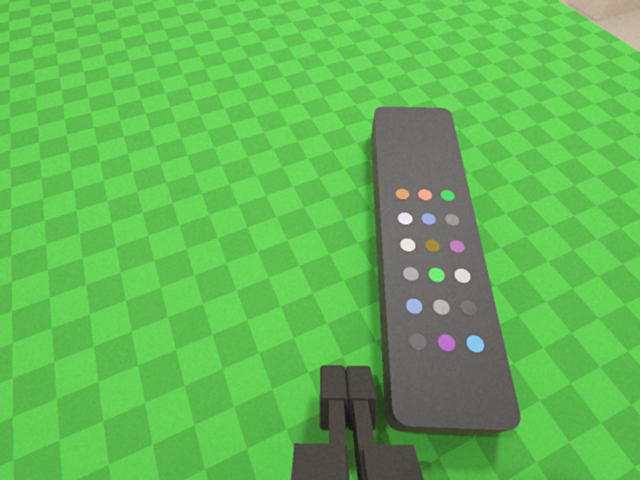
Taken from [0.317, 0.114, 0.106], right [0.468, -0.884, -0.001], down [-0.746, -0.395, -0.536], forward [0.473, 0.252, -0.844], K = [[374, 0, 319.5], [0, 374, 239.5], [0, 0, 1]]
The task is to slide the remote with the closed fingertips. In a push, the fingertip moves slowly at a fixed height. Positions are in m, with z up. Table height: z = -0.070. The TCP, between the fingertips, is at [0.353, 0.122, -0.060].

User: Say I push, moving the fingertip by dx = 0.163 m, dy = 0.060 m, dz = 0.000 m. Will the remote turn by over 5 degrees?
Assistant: No

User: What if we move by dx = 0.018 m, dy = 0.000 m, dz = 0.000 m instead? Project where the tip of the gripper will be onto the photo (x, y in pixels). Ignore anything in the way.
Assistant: [363, 344]

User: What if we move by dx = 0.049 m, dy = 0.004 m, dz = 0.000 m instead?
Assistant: [381, 284]
